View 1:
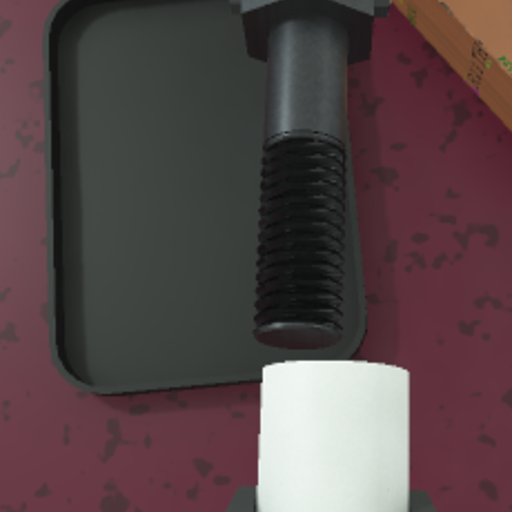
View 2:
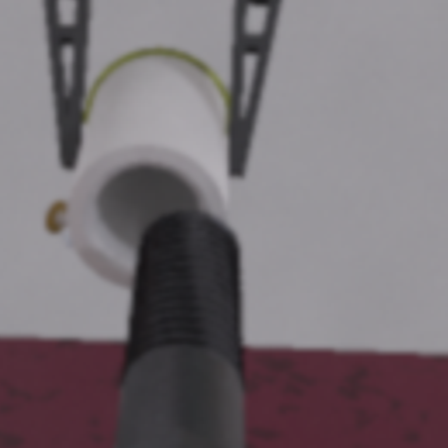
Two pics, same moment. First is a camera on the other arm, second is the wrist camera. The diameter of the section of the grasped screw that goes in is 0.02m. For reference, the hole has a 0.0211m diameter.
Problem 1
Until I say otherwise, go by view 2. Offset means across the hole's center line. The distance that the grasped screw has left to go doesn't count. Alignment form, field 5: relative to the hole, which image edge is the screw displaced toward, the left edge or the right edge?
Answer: Right edge
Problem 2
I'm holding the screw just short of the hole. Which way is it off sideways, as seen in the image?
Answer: Right.
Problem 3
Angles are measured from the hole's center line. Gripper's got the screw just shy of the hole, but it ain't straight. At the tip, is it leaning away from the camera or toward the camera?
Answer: Toward
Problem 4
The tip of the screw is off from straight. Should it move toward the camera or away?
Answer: away
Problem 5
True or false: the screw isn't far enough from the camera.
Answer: False
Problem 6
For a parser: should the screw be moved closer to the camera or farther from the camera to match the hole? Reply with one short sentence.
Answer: It should be moved closer to the camera.
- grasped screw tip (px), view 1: (297, 339)
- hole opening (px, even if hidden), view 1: (335, 372)
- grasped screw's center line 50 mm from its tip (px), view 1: (305, 133)
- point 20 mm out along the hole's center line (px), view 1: (337, 281)
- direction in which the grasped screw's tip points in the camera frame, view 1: [-0.02, 0.95, -0.31]
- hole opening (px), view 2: (146, 220)
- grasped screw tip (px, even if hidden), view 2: (188, 253)
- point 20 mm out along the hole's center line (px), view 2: (140, 267)
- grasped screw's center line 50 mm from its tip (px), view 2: (181, 415)
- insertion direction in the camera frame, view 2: [0.03, -0.41, 0.91]
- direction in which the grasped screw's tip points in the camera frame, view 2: [0.03, -0.47, 0.88]
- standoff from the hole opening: 7 mm
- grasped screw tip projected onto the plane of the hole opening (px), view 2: (189, 236)
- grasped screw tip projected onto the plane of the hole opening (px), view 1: (296, 373)
